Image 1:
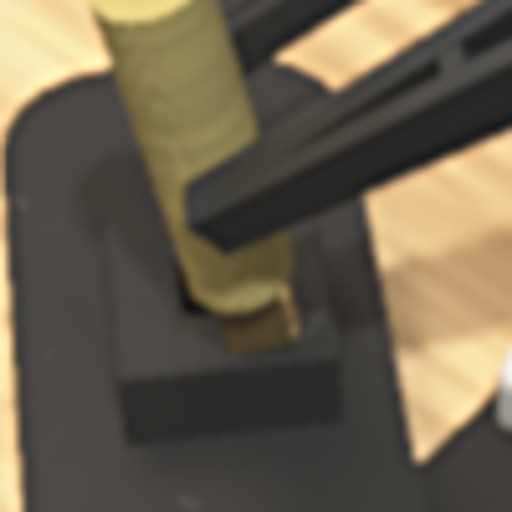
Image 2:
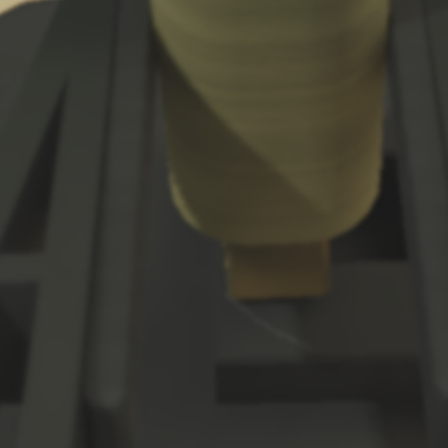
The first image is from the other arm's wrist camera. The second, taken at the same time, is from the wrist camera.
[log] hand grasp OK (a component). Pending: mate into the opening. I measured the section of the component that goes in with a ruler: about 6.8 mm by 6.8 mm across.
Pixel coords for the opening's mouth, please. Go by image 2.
(370, 206)

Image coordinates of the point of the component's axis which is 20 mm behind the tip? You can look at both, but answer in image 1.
(218, 193)

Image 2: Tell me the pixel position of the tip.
(277, 254)

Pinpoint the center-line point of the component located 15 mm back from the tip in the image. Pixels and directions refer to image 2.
(274, 141)

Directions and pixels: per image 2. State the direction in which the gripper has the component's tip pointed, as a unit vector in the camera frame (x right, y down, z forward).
[0.00, 0.53, 0.85]

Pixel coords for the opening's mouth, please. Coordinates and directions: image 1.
(218, 281)

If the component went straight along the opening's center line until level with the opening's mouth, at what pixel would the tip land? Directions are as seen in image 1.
(261, 327)

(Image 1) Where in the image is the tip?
(260, 323)

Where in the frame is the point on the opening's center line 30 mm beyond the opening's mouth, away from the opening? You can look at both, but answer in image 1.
(204, 66)

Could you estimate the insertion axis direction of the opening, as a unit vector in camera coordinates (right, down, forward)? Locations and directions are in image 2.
[-0.02, 0.38, 0.92]

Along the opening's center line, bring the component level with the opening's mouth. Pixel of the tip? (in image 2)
(276, 257)

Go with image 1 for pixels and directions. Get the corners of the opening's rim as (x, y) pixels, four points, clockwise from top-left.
(176, 256), (252, 248), (261, 306), (183, 315)

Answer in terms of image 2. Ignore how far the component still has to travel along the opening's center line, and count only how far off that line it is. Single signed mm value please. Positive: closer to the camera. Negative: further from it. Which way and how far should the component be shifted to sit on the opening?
-4.2

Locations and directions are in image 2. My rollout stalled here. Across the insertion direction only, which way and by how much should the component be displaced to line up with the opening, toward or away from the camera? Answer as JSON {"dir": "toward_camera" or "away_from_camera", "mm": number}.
{"dir": "away_from_camera", "mm": 4.2}

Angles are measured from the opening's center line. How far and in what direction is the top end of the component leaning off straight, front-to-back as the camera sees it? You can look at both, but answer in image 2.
10° away from the camera

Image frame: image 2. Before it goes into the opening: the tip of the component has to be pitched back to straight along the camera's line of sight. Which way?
Away from the lens

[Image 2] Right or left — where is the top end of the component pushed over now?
It is pushed over to the left.

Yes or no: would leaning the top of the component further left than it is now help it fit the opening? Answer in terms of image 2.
no

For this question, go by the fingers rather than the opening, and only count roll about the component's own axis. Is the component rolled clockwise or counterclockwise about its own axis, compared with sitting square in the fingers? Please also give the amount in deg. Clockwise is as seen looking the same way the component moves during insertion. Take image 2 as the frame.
1° counterclockwise

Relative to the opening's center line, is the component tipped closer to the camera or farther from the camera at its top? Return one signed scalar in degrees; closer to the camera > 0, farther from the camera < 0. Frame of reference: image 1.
2

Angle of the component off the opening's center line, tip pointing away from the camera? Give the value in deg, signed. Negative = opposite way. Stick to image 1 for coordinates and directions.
2

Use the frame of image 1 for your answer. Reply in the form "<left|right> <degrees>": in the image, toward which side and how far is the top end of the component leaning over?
left 10

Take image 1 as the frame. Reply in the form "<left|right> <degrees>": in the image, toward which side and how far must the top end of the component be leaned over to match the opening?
right 10
